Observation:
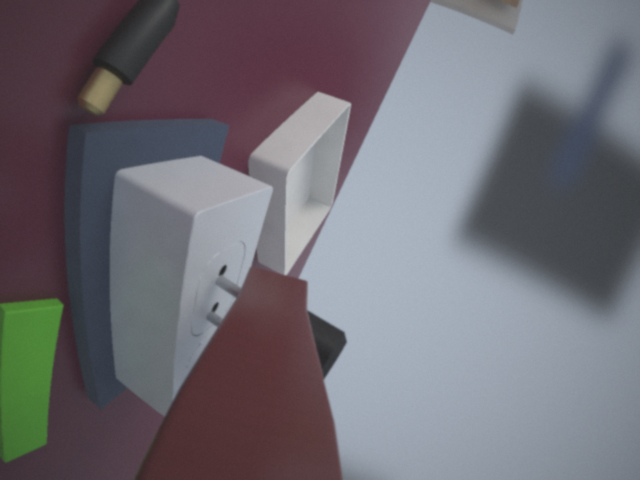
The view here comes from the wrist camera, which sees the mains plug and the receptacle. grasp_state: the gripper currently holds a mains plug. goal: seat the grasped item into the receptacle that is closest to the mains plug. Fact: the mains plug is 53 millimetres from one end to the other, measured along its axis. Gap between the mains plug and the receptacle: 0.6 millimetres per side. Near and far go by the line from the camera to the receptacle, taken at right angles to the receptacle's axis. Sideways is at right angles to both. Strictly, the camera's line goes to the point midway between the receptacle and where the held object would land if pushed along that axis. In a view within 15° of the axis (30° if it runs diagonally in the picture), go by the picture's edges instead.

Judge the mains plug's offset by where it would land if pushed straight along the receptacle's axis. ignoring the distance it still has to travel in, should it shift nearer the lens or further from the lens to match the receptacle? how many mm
further from the lens, 2.8 mm
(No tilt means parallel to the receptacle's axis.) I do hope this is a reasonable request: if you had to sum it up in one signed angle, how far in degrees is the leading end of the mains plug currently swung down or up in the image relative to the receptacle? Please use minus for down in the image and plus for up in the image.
+4°
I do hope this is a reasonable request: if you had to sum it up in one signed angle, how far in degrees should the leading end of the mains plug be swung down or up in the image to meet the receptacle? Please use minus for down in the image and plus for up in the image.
-4°
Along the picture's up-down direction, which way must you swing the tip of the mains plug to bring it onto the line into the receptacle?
Downward
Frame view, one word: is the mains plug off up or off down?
down
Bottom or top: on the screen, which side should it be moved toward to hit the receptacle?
top
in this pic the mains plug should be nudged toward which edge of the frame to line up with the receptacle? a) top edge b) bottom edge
a
